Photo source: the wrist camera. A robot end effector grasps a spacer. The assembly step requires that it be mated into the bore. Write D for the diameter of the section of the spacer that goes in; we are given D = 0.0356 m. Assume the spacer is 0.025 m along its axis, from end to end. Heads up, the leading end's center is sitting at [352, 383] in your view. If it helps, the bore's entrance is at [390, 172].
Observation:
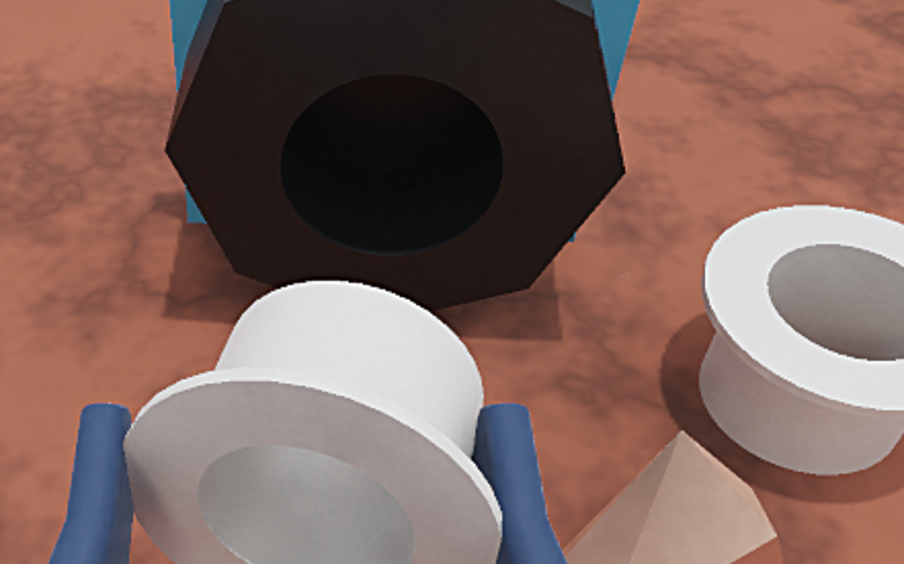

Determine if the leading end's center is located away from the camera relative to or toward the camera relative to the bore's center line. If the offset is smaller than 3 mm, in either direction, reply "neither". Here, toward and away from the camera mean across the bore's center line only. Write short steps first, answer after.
Leading end at [352, 383], bore at [390, 172]
Gap along the axis ≈ 48.7 mm
Pushed straight in, it lands at [363, 160]
Its miss has a component of 10.8 px toward the camera
Scale that way ≈ 4.97 px/mm
Offset = 10.8 / 4.97 = 2.2 mm
Answer: neither
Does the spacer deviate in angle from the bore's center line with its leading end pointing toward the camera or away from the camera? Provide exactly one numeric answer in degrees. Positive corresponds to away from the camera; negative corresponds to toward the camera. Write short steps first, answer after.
If it were straight, the spacer would be seen about 49° from end-on
It's seen about 47° from end-on
Its back end leans 49 - 47 = 2° toward the camera, so its leading end points away from the camera
Answer: 2
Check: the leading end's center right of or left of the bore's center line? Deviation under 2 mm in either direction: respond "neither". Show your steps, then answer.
Leading end at [352, 383], bore at [390, 172]
Gap along the axis ≈ 48.7 mm
Pushed straight in, it lands at [363, 160]
Its miss has a component of 27.5 px left
Scale that way ≈ 6.1 px/mm
Offset = 27.5 / 6.1 = 4.5 mm
Answer: Left
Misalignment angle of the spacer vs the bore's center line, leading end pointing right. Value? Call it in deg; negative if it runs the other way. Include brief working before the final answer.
Leading end at [352, 383]
20 mm back along its center line: [314, 494]
If it were straight, that would be at [346, 503]
The difference has a component of 32.9 px left
At about 8.02 px/mm, that's 32.9 / 8.02 = 4.1 mm
Its back end leans asin(4.1 / 20) = 12° that way, so its leading end points right
Answer: 12
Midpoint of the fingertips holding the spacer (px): [303, 433]
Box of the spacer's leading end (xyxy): [229, 281, 483, 471]
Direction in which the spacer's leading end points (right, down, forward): [0.28, -0.72, 0.63]
